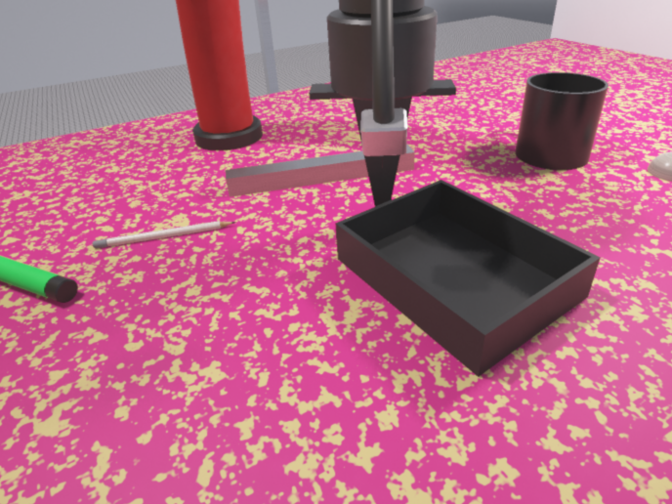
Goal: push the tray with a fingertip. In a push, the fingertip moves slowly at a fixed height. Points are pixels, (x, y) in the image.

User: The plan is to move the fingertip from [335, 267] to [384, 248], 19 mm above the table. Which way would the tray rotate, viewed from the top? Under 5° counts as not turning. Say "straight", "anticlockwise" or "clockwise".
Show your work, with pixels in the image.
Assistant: In the image, it goes mostly right.
The center of mass is at [455, 264]. Projected to the push's height, it's at [456, 257].
The push's line passes above the center of mass.
Pushing right, above the center of mass, turns it clockwise.
Answer: clockwise
